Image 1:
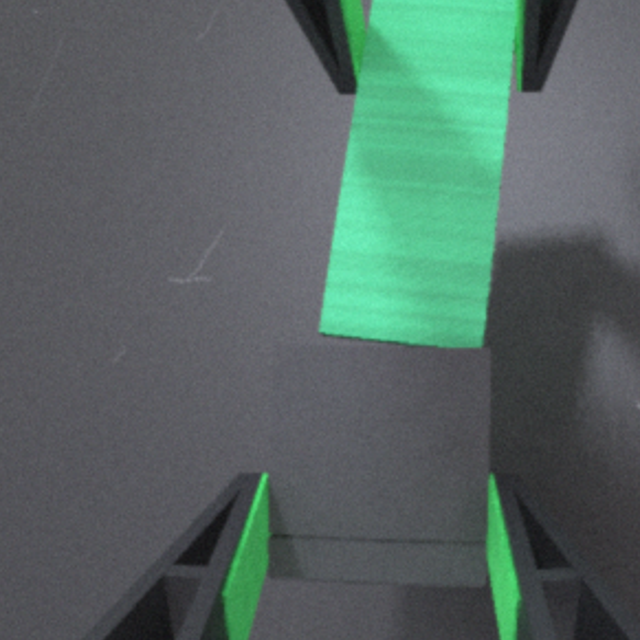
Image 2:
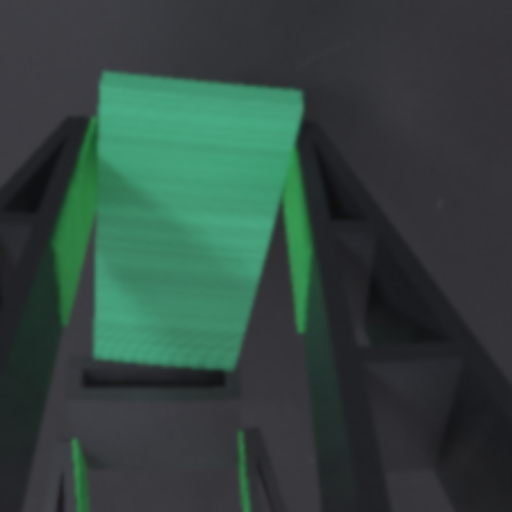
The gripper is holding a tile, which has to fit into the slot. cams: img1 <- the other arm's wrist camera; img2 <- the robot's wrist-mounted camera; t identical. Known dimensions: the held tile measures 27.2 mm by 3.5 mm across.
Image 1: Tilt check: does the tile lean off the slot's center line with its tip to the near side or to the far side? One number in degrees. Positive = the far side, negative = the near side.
1

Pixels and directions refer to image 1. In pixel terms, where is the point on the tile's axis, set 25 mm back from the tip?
(419, 201)

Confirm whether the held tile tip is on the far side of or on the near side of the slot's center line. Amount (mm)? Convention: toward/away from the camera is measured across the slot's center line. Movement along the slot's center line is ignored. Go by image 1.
3.8 mm to the far side

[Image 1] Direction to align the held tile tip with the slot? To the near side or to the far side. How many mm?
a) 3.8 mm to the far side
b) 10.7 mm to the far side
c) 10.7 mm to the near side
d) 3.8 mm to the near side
d

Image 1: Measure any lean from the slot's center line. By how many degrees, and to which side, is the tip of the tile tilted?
6° to the left

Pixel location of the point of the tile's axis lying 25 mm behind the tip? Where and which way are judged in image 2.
(174, 288)

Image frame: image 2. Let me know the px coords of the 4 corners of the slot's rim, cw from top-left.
(81, 368), (224, 368), (225, 387), (80, 387)

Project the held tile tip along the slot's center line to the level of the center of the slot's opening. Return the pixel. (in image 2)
(165, 361)

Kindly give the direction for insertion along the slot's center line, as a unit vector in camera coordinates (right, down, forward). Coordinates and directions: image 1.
[-0.02, 0.98, -0.17]

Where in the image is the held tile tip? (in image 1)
(400, 344)

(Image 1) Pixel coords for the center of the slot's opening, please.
(383, 350)

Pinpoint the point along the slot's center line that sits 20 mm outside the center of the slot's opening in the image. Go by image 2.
(147, 326)

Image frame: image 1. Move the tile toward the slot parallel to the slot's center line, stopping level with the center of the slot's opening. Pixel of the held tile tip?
(400, 353)

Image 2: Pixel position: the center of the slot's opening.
(152, 378)

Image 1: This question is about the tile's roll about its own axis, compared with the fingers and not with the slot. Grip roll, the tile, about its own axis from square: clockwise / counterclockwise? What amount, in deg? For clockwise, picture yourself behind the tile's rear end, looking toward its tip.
0°

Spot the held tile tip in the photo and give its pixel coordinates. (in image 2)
(164, 357)

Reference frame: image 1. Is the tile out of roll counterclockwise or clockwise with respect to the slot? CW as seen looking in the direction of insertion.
Clockwise

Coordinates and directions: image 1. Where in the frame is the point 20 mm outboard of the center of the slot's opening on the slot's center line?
(387, 230)

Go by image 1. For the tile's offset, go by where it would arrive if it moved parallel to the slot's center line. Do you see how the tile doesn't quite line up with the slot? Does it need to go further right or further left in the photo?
It needs to go further left.

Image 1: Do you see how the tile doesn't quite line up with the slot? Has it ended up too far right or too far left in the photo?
It's ended up too far right.
